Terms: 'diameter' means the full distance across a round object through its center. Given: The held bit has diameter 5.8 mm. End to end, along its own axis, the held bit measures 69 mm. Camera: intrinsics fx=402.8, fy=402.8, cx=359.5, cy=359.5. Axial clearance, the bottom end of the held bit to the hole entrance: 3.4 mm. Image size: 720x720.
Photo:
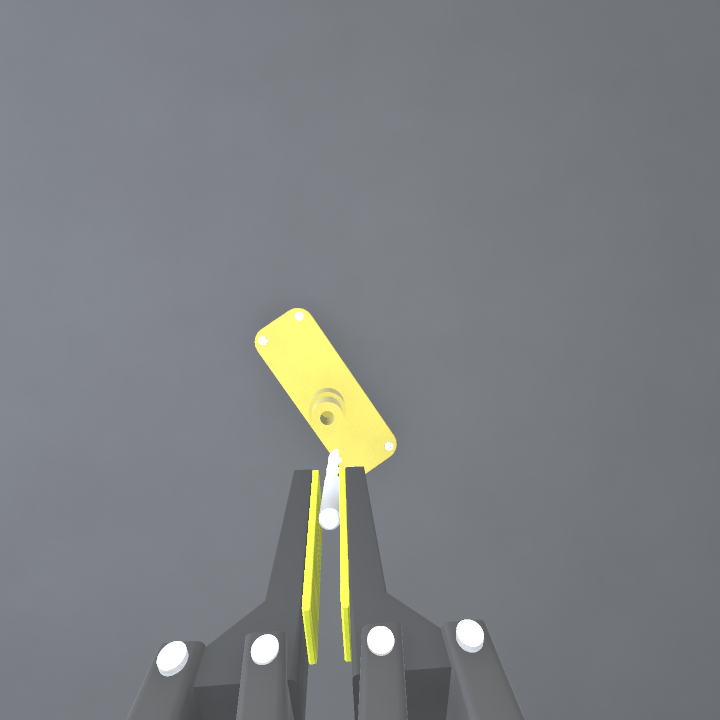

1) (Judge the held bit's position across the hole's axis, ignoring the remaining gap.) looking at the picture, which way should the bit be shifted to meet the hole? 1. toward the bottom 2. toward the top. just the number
2
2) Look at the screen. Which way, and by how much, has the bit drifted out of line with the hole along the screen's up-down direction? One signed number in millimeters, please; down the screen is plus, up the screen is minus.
+15.5 mm
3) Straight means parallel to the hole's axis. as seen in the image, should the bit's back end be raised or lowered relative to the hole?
it should be lowered.
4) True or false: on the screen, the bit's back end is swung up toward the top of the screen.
True
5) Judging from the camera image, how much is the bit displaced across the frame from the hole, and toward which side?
3.4 mm toward the right
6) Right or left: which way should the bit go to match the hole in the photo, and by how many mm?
Left, 3.4 mm
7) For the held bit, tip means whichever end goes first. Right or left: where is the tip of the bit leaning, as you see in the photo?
right
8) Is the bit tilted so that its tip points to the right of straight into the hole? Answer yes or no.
yes
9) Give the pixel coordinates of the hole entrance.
[327, 418]
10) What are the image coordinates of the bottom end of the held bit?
[335, 455]
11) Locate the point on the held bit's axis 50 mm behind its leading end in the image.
[331, 495]
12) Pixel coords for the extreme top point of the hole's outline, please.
[327, 410]
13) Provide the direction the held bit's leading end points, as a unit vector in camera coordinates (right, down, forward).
[-0.04, -0.01, 1.00]
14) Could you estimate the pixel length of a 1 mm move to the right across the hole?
2.3
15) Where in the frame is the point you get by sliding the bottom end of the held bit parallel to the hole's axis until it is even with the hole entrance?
[335, 452]
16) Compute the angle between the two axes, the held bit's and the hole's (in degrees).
3°
